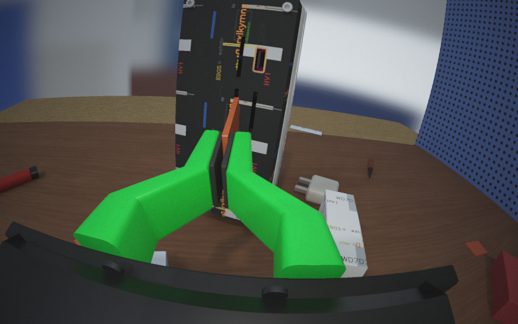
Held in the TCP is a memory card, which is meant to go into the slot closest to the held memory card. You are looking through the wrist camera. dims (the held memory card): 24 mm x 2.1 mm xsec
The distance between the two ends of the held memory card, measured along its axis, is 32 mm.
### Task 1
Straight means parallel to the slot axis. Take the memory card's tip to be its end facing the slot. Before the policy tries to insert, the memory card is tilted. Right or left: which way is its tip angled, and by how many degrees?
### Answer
Left, 12 degrees
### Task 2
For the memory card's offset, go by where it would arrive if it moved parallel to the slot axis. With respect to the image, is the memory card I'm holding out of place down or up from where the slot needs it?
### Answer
up
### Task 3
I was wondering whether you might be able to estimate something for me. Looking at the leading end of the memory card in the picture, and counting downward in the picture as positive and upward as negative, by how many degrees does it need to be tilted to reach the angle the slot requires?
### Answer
+15°
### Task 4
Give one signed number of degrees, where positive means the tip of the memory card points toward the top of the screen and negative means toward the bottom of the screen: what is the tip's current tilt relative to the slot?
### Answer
15
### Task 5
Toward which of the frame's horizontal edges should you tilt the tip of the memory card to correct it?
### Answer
Toward the bottom edge
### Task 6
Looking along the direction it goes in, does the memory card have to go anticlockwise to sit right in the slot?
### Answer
No
